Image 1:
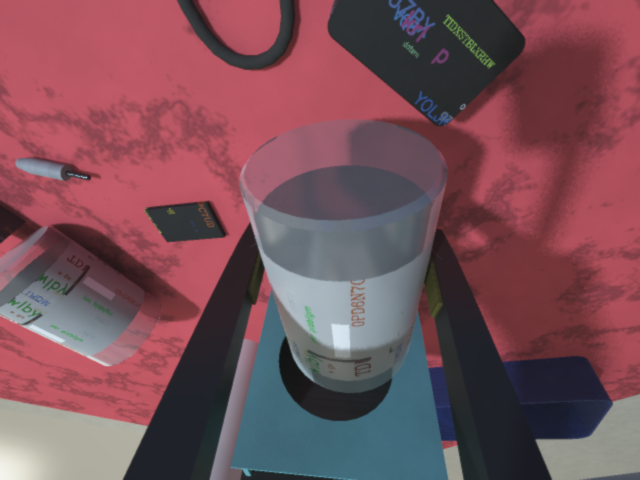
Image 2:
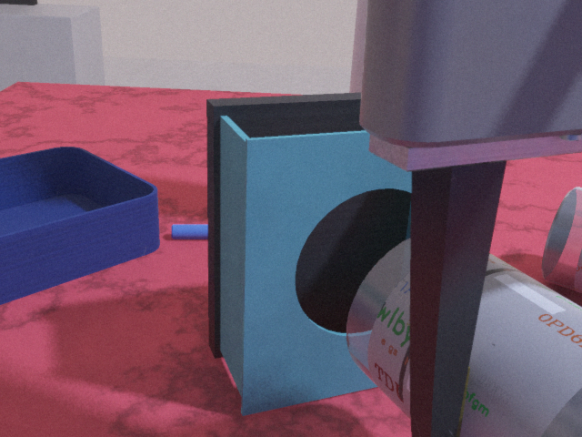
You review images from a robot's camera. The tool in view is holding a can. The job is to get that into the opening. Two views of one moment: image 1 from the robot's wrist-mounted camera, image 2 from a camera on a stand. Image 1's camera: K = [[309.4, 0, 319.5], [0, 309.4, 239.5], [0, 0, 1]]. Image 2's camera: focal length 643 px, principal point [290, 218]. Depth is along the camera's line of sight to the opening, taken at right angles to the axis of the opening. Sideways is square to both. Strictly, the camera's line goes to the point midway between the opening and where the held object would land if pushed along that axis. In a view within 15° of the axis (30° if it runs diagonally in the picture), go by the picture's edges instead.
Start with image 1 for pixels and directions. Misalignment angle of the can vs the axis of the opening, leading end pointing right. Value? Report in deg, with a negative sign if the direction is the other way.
8

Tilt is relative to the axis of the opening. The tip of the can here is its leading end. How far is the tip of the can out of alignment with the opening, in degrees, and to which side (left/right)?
8 degrees, right

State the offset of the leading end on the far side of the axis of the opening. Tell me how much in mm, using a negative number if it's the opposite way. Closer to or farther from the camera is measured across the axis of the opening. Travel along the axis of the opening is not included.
-3.3

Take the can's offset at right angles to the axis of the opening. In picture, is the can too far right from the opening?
Yes

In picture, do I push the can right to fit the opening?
No
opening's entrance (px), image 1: [336, 357]
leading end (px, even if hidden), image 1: [348, 332]
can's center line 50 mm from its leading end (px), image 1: [345, 272]
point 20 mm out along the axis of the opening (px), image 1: [339, 342]
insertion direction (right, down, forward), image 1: [-0.06, 0.71, 0.70]
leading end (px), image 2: [412, 303]
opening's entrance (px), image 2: [372, 265]
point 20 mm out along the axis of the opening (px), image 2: [394, 287]
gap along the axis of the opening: 39.0 mm
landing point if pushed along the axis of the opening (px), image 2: [367, 258]
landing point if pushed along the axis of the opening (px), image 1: [340, 363]

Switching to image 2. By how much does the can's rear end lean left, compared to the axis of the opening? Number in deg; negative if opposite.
-6
